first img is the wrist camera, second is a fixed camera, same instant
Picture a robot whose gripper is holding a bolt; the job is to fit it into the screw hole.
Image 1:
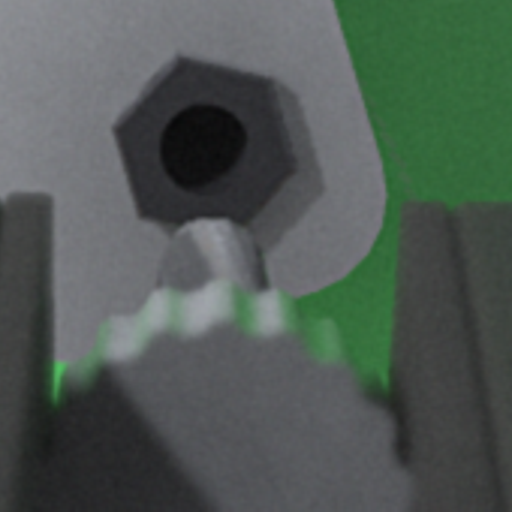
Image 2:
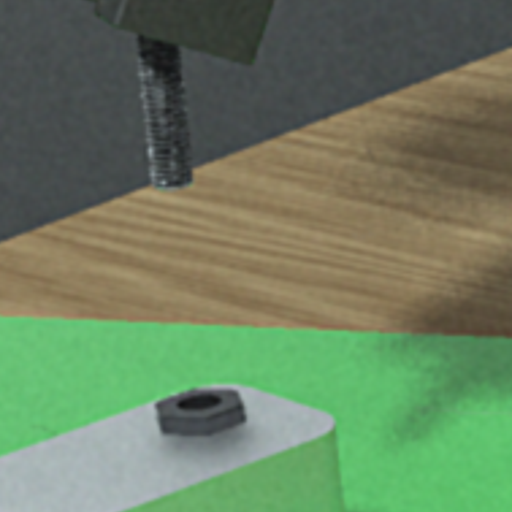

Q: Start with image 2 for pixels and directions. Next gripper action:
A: It's lined up and straight, so guide it straight in.
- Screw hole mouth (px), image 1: [204, 149]
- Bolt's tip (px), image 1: [212, 272]
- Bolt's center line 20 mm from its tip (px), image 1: [217, 400]
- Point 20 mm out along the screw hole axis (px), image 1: [206, 217]
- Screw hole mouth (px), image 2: [199, 402]
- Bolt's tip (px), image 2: [173, 184]
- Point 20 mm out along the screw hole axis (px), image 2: [183, 267]
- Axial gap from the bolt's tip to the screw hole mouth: 32 mm
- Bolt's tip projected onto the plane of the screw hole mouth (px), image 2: [199, 402]
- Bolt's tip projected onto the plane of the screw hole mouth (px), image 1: [207, 149]
